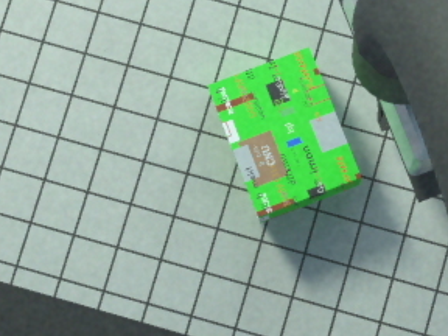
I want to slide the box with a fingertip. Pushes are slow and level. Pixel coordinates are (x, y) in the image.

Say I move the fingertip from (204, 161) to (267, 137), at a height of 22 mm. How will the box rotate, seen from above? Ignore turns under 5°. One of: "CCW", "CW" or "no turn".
no turn
